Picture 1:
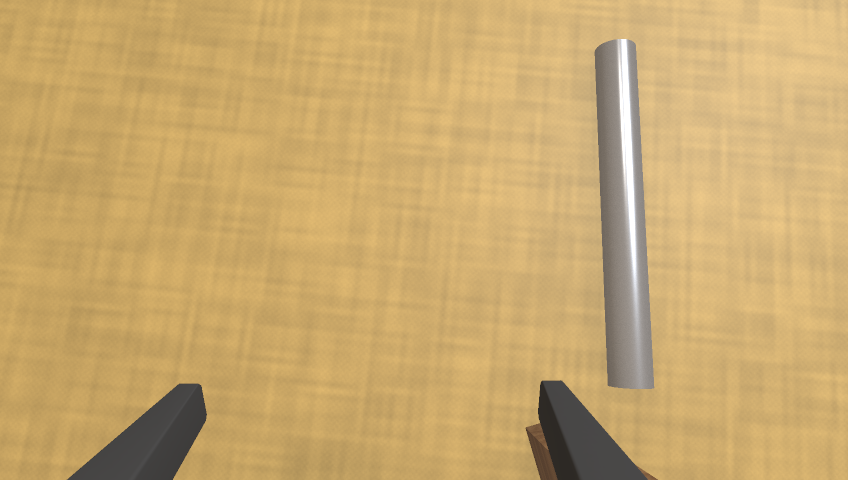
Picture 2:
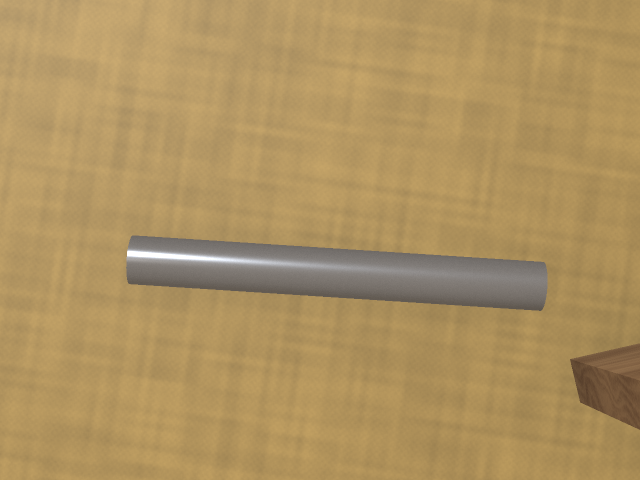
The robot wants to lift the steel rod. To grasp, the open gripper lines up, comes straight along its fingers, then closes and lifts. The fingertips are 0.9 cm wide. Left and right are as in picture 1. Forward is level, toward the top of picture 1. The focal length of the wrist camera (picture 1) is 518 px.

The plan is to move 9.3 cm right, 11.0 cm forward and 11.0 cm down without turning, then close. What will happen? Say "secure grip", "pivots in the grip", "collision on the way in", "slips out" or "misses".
secure grip
